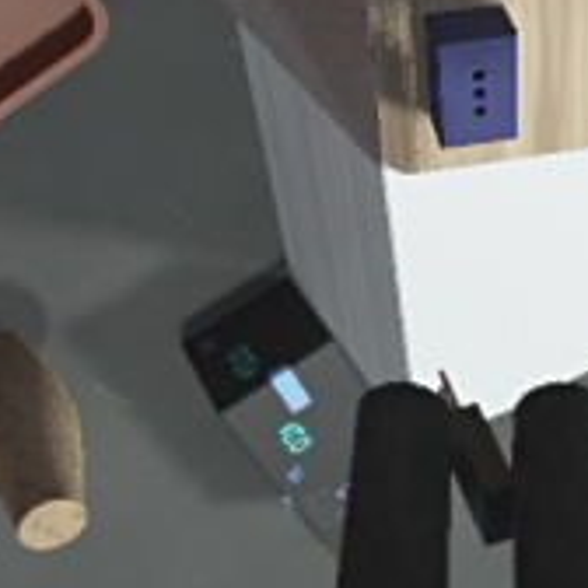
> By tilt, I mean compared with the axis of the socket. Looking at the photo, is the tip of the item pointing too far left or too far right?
It's pointing too far left.
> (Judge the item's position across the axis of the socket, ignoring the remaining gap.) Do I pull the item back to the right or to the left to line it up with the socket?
right
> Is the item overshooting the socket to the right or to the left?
left
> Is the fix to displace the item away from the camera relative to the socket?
No
